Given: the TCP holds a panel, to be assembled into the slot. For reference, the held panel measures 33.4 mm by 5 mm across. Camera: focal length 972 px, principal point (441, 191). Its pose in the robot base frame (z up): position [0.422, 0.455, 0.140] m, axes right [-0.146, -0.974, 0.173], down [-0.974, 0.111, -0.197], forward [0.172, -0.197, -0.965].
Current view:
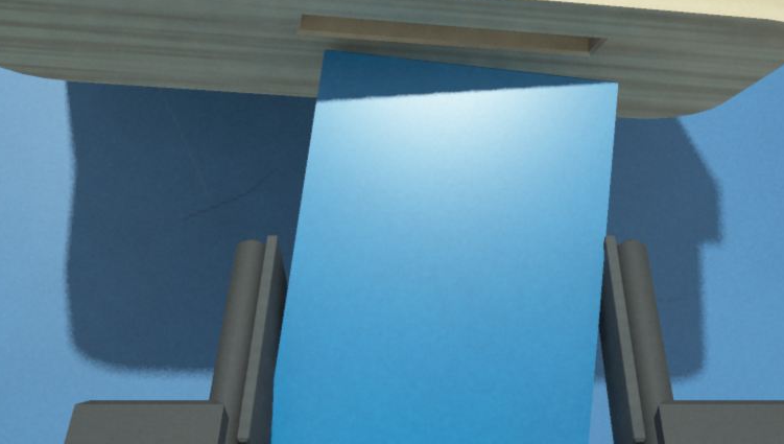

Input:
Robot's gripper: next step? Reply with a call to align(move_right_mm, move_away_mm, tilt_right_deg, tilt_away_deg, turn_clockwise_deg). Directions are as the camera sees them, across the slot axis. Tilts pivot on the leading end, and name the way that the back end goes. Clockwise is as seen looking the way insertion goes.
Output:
align(-2.1, -3.5, 6, 1, 10)
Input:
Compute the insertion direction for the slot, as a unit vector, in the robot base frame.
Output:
[0.99, -0.16, 0.00]
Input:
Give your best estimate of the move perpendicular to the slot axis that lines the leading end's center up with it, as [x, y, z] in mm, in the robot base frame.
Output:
[0.5, 2.7, 3.0]
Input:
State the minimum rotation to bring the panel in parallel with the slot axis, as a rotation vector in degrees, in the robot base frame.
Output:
[0, 0, 6]
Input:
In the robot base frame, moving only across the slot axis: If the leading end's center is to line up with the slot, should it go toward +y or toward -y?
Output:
+y
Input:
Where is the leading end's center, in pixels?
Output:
(470, 72)
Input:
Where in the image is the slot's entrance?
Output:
(452, 36)
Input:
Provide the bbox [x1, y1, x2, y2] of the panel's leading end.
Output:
[324, 48, 618, 95]
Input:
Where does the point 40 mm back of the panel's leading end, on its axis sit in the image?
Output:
(428, 426)
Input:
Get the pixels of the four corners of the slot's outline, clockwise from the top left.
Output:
(301, 15), (603, 39), (588, 55), (300, 33)
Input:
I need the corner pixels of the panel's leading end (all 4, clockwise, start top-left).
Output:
(324, 48), (618, 81), (610, 95), (329, 63)
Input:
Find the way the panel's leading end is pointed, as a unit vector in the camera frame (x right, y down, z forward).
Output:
[0.12, -0.97, 0.22]
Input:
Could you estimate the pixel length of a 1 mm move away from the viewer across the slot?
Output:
3.2
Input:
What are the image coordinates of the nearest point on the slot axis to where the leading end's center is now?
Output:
(451, 62)
